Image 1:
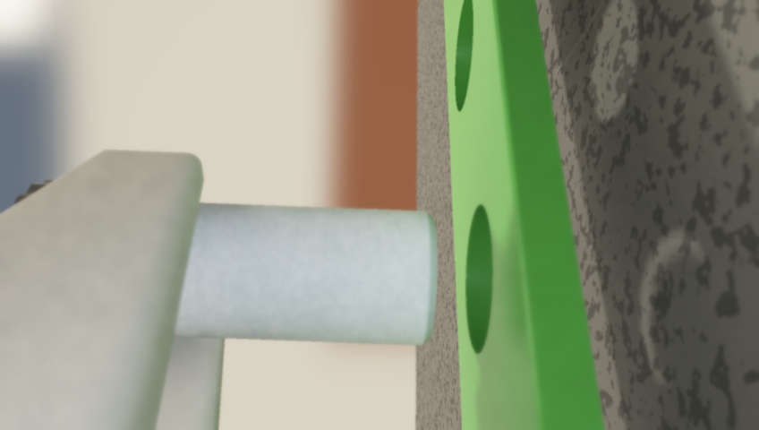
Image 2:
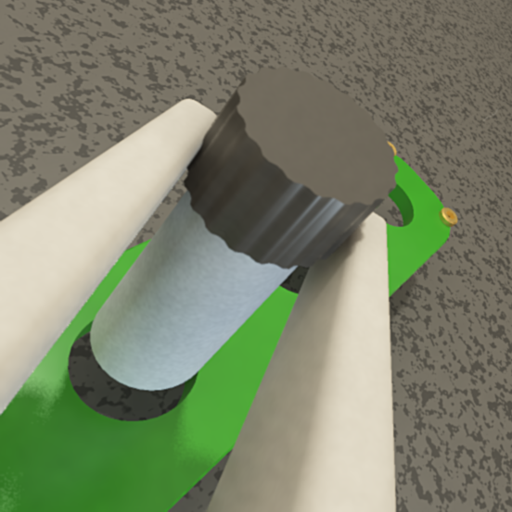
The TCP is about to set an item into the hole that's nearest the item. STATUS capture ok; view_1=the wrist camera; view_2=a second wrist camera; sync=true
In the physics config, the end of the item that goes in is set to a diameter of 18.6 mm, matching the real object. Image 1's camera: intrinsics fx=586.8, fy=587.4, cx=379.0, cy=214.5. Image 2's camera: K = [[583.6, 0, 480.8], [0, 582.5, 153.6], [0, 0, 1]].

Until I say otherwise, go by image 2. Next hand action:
It's lined up and straight, so slide it straight in.
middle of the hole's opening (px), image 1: (477, 278)
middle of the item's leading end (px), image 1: (430, 277)
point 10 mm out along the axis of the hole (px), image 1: (405, 275)
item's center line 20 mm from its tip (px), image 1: (287, 272)
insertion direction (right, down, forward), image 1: [1.00, 0.04, 0.01]
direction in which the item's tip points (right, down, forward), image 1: [1.00, 0.04, 0.01]
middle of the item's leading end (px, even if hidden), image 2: (151, 338)
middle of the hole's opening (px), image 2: (138, 361)
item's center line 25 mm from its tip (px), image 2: (221, 255)
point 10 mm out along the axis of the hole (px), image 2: (162, 331)
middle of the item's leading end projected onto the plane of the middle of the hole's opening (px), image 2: (135, 357)
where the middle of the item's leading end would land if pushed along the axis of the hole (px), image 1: (476, 279)
